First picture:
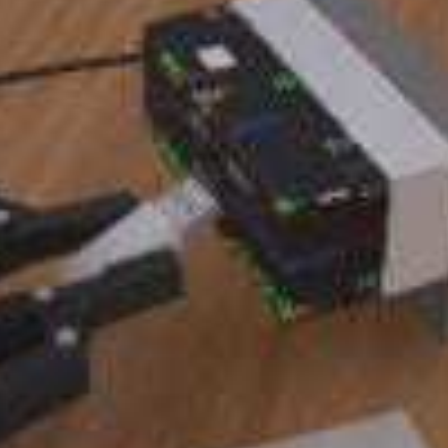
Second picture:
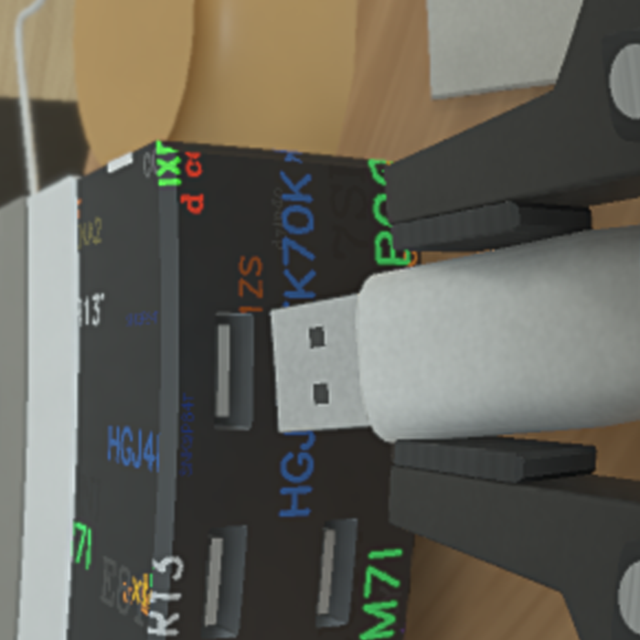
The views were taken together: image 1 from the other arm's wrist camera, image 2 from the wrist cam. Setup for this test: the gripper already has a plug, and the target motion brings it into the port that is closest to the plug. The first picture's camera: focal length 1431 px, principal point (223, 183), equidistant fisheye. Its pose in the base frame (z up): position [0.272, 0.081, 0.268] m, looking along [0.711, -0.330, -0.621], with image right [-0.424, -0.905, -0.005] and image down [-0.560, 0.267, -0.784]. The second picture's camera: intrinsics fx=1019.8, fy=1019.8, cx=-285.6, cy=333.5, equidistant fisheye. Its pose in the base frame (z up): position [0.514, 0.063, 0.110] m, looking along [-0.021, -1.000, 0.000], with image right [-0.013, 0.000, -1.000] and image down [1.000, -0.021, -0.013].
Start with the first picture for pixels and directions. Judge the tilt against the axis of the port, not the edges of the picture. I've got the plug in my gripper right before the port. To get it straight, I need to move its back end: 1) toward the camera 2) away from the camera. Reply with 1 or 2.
1

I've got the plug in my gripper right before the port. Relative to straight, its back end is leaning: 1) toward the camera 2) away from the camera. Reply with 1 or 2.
2

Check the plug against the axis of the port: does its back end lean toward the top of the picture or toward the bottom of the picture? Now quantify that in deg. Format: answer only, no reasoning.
down, 20°

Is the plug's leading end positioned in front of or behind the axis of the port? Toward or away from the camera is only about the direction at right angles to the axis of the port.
behind

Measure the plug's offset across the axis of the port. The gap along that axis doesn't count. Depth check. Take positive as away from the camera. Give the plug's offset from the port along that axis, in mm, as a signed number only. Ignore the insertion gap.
+0.8
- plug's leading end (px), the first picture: (207, 194)
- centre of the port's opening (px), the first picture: (240, 179)
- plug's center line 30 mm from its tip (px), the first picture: (106, 268)
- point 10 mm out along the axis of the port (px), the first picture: (202, 191)
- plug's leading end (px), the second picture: (287, 371)
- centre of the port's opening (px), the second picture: (234, 371)
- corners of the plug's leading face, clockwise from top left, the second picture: (268, 310), (295, 311), (303, 430), (277, 432)
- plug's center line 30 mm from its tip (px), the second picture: (556, 334)
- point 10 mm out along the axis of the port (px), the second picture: (281, 372)
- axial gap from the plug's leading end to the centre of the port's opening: 8.7 mm
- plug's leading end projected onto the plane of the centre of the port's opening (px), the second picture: (245, 370)
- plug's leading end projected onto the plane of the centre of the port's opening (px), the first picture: (240, 184)

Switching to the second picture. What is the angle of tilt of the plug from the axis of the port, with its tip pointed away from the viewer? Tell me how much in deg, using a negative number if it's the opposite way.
-21

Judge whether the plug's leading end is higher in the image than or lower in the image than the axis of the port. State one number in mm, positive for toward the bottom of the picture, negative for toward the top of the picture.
-0.1

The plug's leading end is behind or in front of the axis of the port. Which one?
behind
